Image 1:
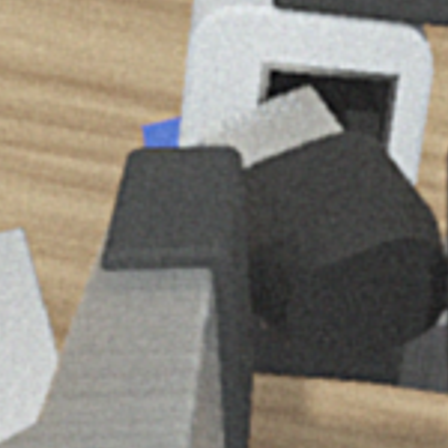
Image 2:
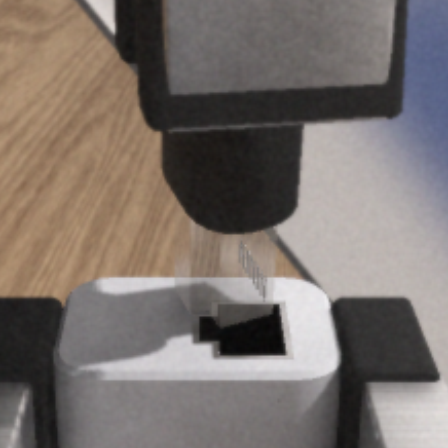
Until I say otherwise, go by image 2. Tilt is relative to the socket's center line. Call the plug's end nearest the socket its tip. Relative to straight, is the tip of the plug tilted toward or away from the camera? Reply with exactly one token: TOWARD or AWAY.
AWAY
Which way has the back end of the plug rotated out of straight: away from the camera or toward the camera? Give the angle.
Toward the camera, 15°
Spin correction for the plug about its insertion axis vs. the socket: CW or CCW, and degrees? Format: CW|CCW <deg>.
CW 22
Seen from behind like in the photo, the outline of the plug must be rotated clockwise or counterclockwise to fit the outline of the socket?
clockwise
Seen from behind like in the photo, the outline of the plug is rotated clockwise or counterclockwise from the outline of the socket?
counterclockwise
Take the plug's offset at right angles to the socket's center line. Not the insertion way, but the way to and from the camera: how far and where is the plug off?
5.9 mm too far from the camera
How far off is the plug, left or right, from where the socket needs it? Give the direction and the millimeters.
2.9 mm left
